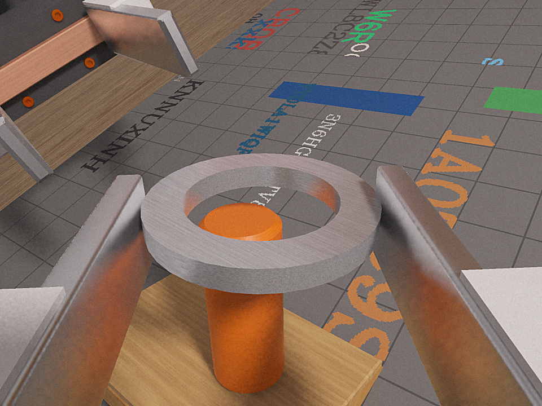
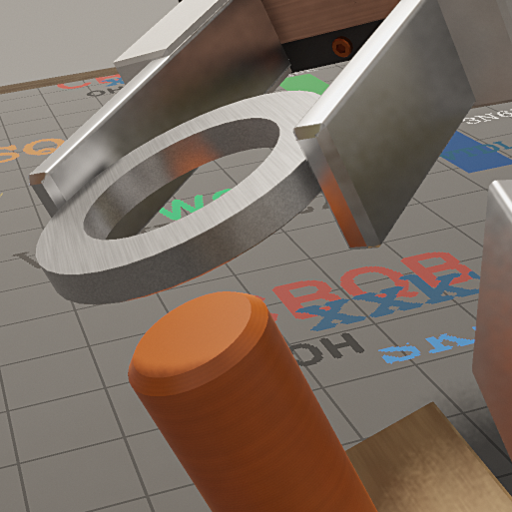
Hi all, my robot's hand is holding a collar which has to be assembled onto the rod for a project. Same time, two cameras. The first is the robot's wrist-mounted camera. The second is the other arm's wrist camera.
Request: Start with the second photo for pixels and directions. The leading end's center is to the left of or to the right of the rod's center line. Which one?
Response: right
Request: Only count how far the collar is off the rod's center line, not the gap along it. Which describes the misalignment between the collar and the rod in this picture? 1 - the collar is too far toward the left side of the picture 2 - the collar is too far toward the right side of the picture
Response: 2
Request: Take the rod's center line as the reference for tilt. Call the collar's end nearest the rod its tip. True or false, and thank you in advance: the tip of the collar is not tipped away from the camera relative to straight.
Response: True
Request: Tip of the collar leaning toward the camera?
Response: Yes
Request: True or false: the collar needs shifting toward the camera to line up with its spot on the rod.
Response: True
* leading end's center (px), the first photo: (261, 220)
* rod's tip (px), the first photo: (239, 218)
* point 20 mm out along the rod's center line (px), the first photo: (235, 155)
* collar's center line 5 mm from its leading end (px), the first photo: (261, 201)
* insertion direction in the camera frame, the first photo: [0.02, 0.89, 0.45]
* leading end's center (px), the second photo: (196, 206)
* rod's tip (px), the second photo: (191, 333)
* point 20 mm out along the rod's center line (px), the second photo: (131, 232)
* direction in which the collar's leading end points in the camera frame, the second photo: [0.44, 0.80, 0.41]
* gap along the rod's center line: 1.08 cm
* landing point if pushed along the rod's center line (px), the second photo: (224, 256)
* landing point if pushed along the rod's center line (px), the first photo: (263, 257)
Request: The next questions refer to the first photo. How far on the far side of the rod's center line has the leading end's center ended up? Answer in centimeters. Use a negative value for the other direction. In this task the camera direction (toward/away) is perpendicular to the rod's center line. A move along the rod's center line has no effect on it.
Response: -2.10
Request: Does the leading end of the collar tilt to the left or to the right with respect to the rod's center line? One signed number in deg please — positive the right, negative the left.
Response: -1.3
